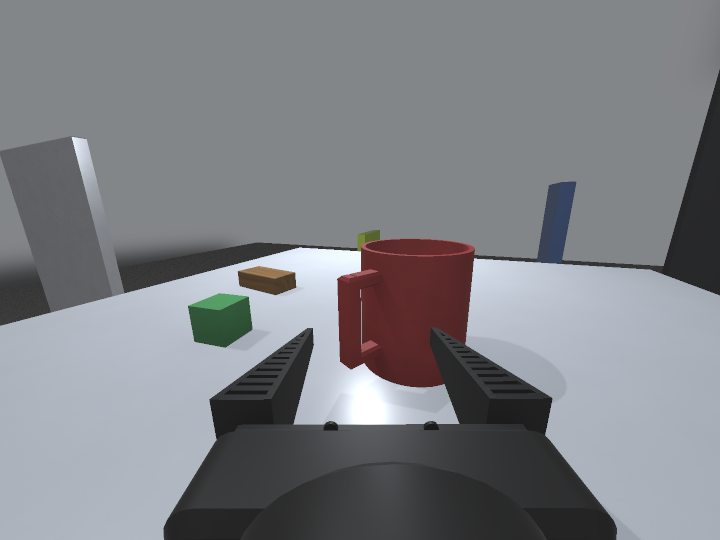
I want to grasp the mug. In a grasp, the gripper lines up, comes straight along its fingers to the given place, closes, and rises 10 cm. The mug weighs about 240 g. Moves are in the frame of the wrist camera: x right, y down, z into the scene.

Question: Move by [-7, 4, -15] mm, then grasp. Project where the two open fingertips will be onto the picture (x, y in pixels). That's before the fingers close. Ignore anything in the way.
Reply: [297, 350] and [425, 349]

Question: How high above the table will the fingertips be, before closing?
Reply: 39 mm

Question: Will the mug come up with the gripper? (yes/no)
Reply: no

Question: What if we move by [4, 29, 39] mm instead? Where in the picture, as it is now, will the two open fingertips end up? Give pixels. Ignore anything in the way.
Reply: [326, 360] and [421, 360]

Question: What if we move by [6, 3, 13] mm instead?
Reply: [324, 335] and [433, 335]
